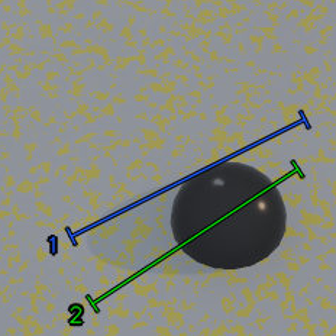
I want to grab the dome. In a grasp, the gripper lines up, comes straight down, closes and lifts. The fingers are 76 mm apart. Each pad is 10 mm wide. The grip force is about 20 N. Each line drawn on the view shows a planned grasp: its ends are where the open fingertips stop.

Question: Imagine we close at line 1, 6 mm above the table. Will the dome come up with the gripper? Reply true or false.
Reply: false
